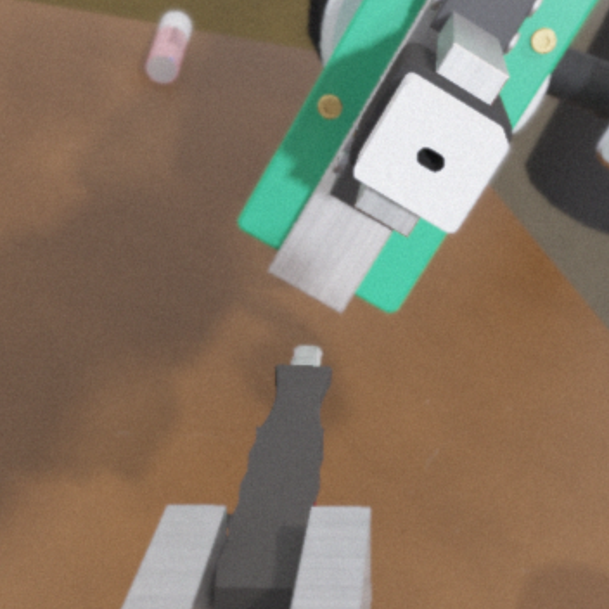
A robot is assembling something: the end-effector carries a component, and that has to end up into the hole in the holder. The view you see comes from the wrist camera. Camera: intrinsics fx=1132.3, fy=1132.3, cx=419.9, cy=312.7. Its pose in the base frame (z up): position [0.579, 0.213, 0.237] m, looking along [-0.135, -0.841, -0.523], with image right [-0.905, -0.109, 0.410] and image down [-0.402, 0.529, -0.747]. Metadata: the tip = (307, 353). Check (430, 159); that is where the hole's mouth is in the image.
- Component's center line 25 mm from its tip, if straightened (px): (286, 430)
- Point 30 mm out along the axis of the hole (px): (430, 213)
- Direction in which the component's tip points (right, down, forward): [-0.04, -0.26, 0.96]
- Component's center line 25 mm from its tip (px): (295, 415)
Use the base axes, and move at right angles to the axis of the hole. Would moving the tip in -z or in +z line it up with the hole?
+z
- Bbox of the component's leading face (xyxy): [294, 345, 321, 361]
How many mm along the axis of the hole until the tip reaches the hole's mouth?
Can't tell exactly from nearly end-on: probably 2 to 19 mm. A side view would help.
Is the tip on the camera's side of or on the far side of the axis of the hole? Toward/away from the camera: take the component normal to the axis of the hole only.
Far side
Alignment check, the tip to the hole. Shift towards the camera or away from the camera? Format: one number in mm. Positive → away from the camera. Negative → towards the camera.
-28
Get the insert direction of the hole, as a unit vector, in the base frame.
[0.00, -0.97, -0.24]
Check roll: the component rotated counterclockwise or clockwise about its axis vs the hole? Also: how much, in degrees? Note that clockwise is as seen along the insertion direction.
28.5° counterclockwise
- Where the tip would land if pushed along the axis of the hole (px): (313, 331)
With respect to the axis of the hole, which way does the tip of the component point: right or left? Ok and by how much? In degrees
1.8° left
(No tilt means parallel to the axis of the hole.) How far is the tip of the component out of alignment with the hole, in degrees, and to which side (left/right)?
1.8 degrees, left
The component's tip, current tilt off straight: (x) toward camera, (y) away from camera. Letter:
y
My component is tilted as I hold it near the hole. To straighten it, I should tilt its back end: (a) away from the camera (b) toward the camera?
a
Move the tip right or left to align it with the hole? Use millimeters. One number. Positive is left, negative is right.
-12
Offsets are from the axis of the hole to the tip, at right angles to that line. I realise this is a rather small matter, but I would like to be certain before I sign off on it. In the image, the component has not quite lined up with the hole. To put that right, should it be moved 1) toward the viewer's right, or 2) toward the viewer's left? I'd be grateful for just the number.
1
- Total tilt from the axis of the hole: 5.0°
